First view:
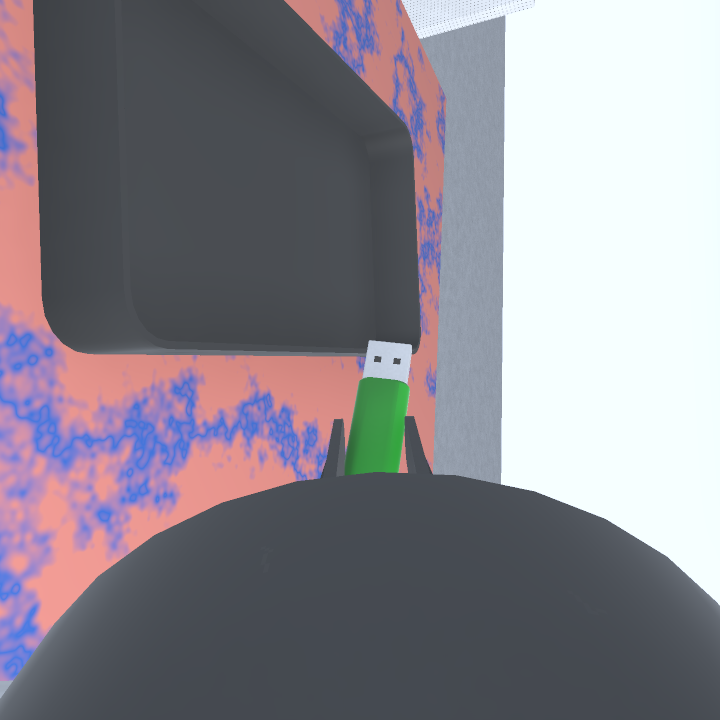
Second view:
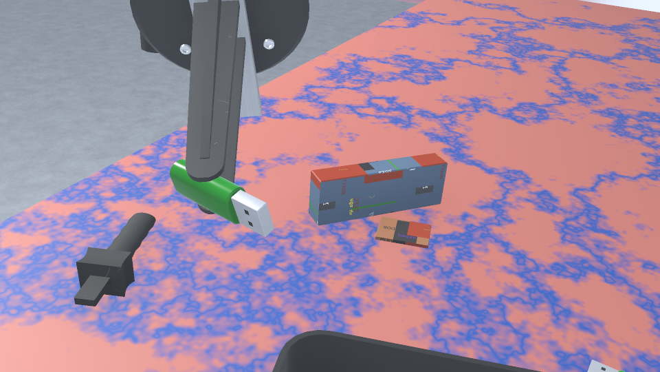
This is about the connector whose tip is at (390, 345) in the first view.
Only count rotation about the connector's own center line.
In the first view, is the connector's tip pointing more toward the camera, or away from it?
Away
